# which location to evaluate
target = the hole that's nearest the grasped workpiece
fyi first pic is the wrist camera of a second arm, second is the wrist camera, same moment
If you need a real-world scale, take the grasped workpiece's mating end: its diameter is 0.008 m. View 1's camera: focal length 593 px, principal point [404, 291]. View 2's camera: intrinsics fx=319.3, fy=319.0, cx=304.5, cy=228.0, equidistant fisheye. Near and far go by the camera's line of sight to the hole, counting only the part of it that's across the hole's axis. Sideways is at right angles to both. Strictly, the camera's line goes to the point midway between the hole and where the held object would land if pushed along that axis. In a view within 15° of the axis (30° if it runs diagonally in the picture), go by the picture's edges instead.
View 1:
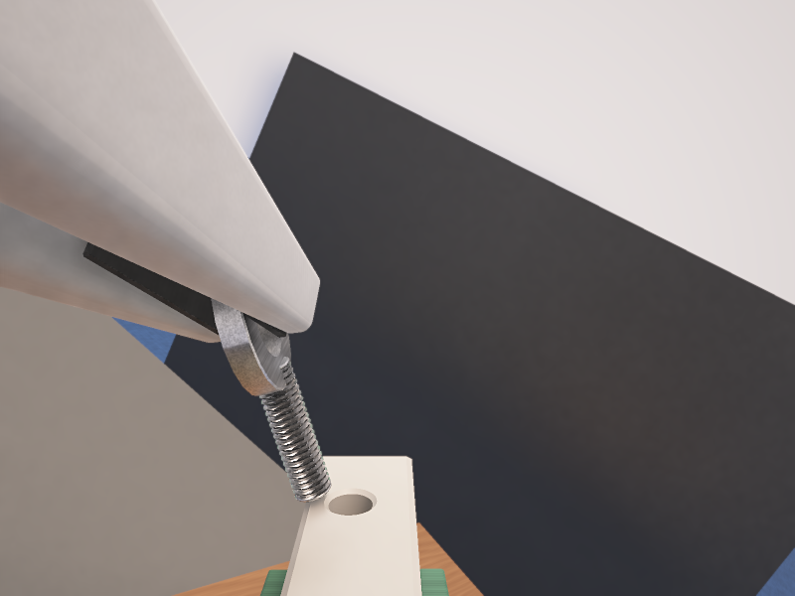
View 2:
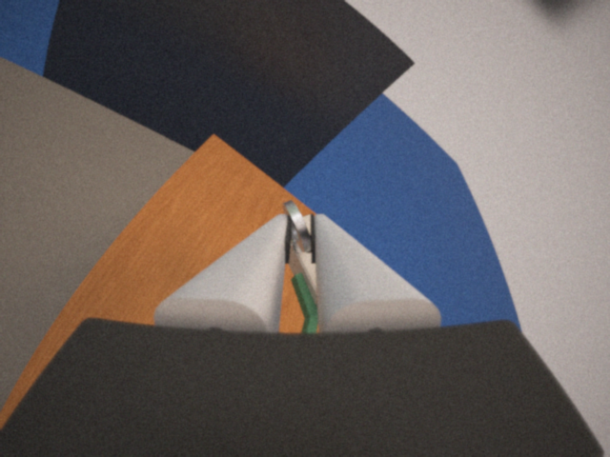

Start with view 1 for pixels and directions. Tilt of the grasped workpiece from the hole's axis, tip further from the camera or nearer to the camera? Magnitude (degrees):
Further, 3°
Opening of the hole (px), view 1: [350, 501]
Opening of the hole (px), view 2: [308, 246]
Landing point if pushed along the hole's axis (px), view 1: [314, 501]

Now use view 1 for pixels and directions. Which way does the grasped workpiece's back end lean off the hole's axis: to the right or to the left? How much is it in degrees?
Left, 16°

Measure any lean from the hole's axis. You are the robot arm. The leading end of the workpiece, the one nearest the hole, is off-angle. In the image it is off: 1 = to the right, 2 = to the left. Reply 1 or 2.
1
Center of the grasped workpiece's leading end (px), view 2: [298, 248]
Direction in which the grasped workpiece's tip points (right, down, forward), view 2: [0.00, 0.35, 0.94]
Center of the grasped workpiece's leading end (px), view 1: [313, 490]
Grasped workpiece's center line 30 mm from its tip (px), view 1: [268, 359]
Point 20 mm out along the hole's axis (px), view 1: [349, 409]
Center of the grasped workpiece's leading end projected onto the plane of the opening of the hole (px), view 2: [297, 249]
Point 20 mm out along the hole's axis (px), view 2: [315, 230]
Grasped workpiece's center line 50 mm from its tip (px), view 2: [296, 217]
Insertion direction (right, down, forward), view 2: [-0.21, 0.51, 0.83]

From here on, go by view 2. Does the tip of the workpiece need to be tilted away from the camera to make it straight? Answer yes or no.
no
